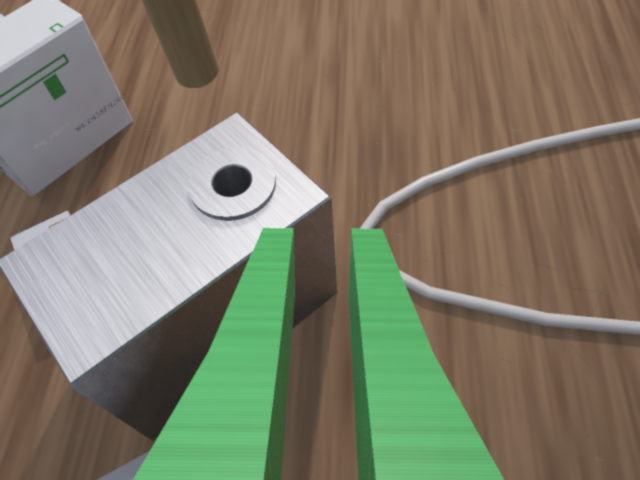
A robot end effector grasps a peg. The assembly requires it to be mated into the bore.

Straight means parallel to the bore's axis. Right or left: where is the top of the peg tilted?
left

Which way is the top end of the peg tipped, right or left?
It's tipped left.

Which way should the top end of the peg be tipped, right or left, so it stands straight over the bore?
It should be tipped right.
